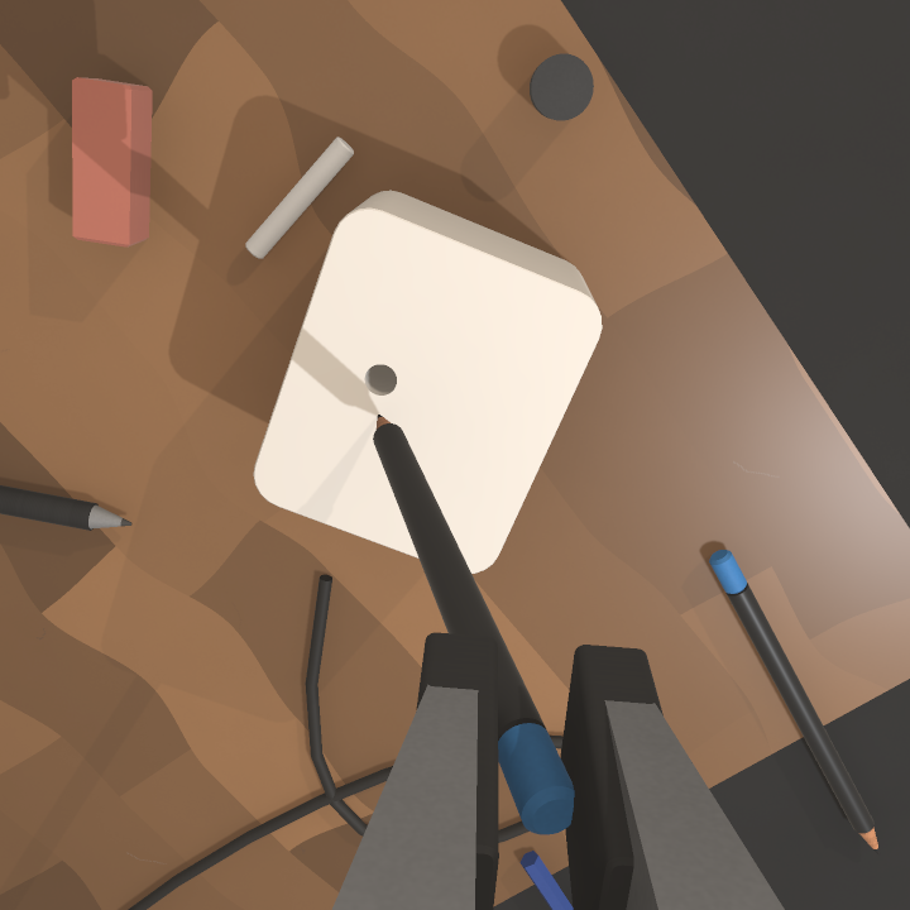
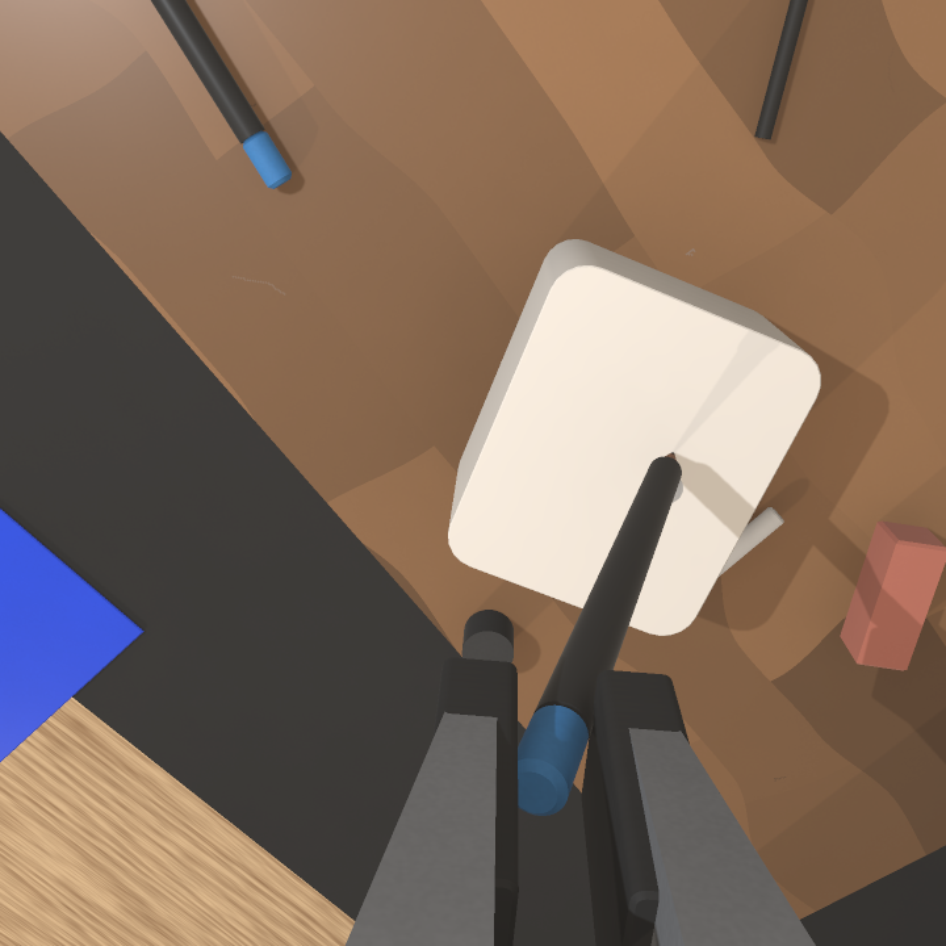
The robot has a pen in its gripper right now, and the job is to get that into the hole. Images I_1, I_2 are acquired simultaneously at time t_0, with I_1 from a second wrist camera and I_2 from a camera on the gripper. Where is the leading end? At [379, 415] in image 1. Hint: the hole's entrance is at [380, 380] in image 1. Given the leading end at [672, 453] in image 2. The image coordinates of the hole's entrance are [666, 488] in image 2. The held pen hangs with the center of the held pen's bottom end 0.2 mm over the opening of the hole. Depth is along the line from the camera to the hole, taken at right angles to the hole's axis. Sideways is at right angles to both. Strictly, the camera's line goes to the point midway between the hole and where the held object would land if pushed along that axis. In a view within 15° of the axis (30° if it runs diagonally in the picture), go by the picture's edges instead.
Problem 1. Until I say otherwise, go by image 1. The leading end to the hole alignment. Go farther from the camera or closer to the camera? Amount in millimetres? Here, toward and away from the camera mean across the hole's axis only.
Closer, 8.4 mm
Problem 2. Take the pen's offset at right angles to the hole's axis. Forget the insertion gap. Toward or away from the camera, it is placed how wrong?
Too far away from the camera
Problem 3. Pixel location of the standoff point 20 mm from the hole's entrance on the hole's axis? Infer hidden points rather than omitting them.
[370, 405]
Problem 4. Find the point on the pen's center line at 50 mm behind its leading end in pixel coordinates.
[418, 507]
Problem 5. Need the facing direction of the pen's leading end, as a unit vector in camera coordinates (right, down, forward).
[-0.23, -0.39, 0.89]
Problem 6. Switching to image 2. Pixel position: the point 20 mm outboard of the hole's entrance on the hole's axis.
[680, 523]
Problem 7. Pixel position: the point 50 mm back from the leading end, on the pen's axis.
[641, 529]
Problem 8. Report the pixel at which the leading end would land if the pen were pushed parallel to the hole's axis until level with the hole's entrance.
[672, 453]
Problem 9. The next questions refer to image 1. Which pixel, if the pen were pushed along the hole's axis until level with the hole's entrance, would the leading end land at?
[379, 415]
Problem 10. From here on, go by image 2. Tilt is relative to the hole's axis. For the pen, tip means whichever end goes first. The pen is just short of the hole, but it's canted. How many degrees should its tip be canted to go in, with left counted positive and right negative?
+13°
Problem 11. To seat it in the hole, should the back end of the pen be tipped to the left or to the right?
right
